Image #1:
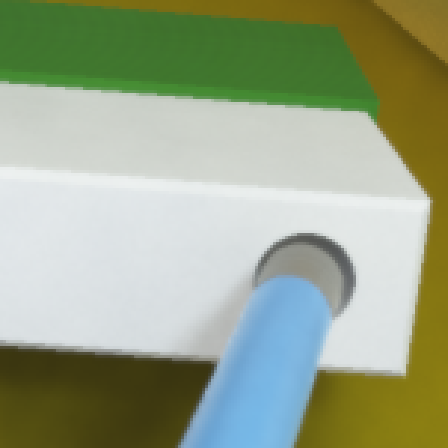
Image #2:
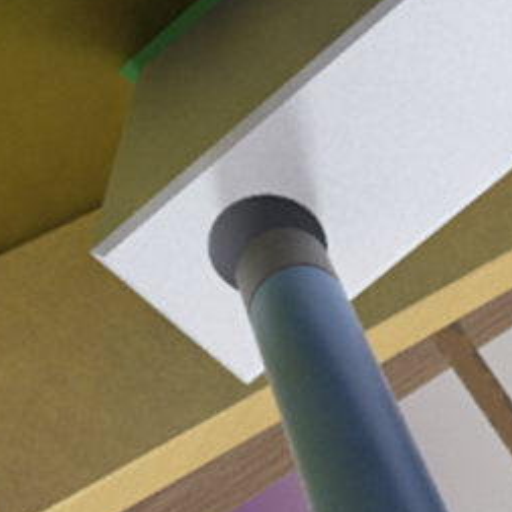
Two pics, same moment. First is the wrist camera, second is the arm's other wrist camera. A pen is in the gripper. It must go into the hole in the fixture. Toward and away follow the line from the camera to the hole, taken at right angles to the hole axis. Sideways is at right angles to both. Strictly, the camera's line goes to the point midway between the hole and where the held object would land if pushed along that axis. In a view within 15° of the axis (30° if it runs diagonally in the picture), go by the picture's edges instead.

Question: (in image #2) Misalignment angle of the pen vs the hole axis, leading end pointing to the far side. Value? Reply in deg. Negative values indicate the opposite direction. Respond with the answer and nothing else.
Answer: 13
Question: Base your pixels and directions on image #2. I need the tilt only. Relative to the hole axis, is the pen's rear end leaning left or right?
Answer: right
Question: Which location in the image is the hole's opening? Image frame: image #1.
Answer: (304, 281)
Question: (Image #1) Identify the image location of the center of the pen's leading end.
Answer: (302, 280)
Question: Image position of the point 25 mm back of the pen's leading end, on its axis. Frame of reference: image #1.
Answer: (275, 348)
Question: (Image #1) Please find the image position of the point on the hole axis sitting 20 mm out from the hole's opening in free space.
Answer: (328, 337)
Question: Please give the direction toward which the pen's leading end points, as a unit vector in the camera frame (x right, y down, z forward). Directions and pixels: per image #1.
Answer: [0.26, -0.25, 0.93]
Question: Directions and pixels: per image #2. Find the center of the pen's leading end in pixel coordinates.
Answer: (282, 270)
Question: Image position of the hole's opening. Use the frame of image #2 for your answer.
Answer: (267, 246)
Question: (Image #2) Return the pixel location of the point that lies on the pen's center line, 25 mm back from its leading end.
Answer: (314, 350)
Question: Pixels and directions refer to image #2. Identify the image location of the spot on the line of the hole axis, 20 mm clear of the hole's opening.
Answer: (256, 342)
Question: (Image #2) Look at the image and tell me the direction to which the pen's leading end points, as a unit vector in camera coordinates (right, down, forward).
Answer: [-0.27, -0.26, 0.93]
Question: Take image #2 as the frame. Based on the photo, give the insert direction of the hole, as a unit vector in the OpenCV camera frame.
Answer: [-0.08, -0.45, 0.89]
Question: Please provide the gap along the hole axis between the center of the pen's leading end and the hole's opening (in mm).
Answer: 4.4 mm
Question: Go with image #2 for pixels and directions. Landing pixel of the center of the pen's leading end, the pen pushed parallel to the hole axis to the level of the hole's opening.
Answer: (284, 250)
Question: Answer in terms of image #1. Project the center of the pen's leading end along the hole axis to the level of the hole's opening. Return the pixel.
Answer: (298, 269)
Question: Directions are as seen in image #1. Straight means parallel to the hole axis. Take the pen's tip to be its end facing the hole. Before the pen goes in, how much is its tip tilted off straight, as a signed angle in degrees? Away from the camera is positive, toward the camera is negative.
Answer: +7°
